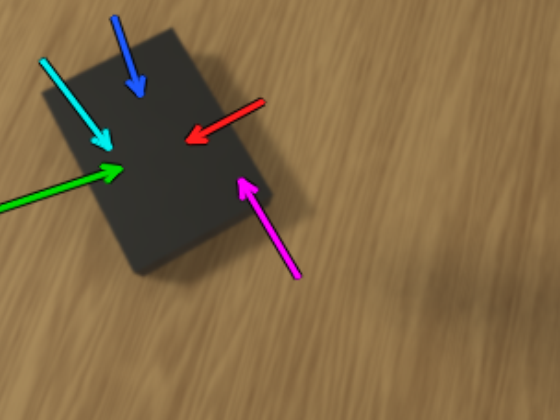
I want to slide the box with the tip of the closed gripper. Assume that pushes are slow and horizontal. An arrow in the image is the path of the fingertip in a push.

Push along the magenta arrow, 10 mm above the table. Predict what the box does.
It slides, and turns counterclockwise by about 15° (seen from above).
